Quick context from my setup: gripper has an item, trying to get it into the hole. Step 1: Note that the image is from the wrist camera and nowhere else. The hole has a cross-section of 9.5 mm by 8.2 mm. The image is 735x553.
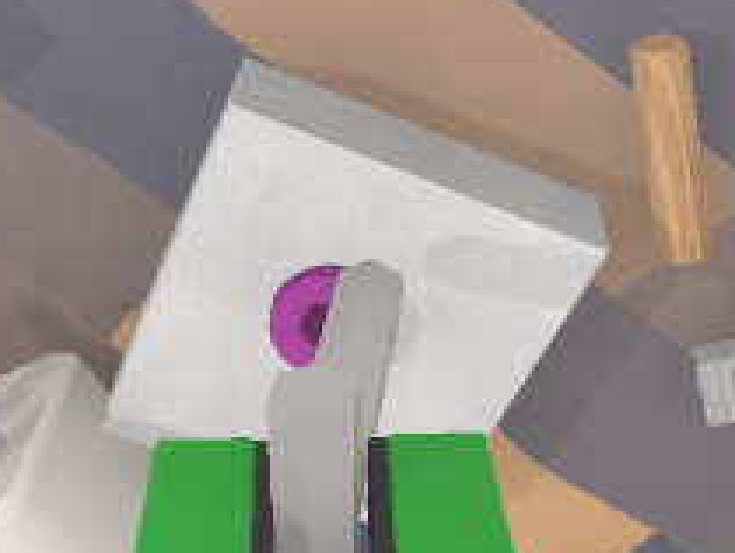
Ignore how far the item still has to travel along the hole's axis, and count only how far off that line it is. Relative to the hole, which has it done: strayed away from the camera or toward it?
toward

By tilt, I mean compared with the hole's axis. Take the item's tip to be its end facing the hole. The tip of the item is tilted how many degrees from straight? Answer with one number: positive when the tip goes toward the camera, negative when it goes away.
-2°

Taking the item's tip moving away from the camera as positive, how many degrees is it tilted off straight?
2°

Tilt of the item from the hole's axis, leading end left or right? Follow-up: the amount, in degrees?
Right, 6°

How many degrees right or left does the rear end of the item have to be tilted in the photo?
6° right.

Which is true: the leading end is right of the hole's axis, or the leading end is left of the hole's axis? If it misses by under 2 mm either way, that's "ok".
Right

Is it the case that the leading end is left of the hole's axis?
No

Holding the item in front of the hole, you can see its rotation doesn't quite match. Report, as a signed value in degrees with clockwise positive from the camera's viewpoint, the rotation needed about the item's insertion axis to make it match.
+23 degrees

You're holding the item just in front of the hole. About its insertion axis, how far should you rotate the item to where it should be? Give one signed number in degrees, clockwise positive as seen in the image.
+23°

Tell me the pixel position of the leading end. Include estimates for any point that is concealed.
(371, 286)

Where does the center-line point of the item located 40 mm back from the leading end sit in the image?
(317, 506)

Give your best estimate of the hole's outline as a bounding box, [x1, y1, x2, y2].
[299, 303, 365, 354]

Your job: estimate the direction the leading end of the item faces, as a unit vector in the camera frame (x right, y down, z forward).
[0.18, -0.47, 0.86]

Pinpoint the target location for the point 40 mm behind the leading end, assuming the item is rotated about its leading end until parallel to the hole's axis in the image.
(357, 523)

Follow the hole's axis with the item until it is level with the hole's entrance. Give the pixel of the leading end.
(372, 258)

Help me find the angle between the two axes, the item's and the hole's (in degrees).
6°
